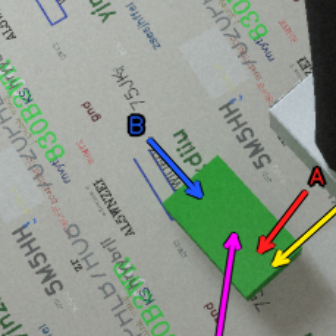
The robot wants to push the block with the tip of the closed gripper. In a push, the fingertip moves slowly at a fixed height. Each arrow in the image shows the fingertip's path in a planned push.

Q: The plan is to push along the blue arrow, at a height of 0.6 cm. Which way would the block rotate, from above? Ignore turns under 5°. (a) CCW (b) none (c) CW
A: b
